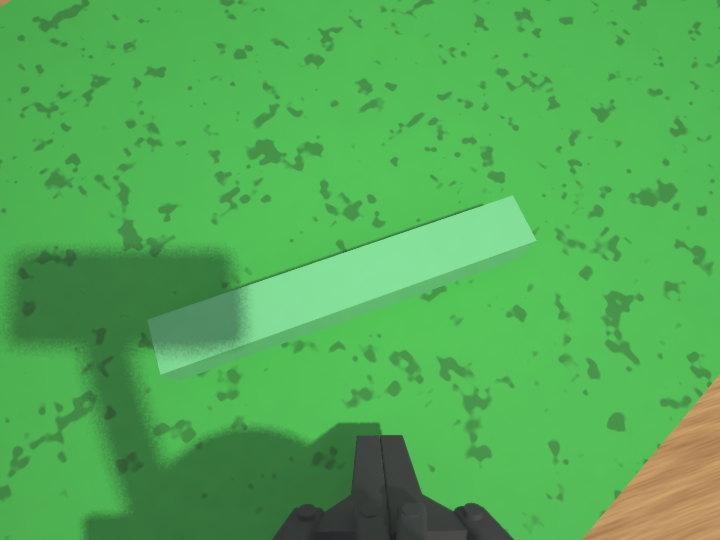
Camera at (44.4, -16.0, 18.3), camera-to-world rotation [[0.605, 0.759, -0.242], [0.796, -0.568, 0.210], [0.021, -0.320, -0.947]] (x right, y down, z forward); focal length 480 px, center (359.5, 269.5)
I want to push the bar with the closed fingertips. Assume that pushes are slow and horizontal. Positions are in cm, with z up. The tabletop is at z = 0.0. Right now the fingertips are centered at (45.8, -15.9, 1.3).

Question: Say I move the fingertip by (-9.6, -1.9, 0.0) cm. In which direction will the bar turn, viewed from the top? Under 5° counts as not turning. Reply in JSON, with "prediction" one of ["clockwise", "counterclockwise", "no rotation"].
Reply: {"prediction": "clockwise"}
